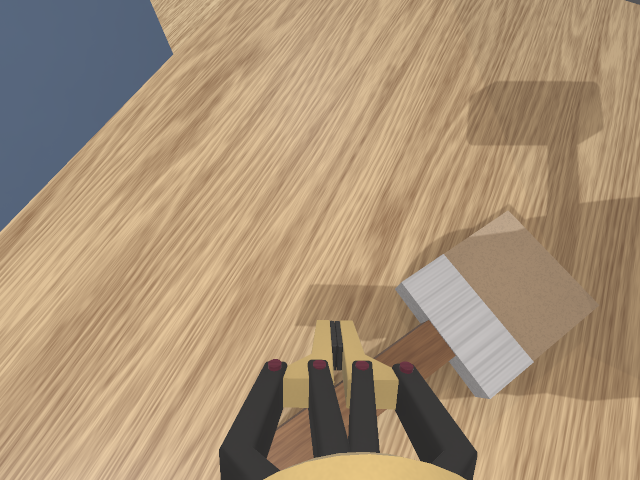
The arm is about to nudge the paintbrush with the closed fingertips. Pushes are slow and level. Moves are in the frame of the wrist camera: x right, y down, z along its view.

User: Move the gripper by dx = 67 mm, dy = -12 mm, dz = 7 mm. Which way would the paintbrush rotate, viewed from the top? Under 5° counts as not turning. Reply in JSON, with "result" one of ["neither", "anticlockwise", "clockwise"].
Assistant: {"result": "clockwise"}
